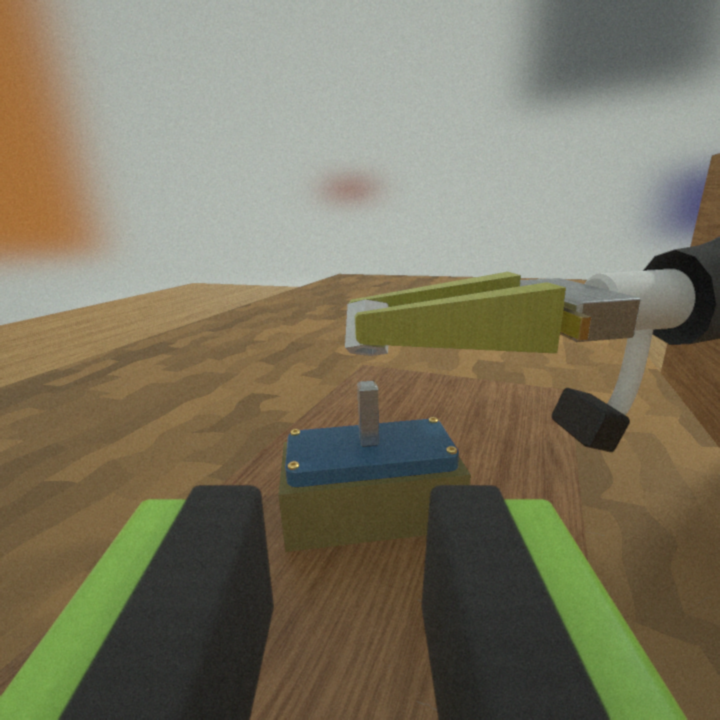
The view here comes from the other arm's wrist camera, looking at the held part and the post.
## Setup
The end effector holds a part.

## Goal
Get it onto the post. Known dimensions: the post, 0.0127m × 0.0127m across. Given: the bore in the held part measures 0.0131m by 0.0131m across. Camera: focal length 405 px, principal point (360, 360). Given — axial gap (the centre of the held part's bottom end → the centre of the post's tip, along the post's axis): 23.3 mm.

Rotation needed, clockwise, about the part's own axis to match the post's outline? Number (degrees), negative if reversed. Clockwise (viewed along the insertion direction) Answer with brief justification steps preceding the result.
Across its leading end, its midline runs from (346, 348) to (386, 353)
Matched to the post, that would run from (345, 349) to (388, 352)
So it's rolled about 12° counterclockwise
Final answer: +12
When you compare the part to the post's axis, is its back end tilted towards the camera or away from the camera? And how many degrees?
32° away
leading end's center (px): (366, 351)
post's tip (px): (367, 383)
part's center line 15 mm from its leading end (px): (368, 328)
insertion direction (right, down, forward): [0.03, 0.94, 0.34]
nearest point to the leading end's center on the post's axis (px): (366, 350)
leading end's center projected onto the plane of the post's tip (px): (367, 384)
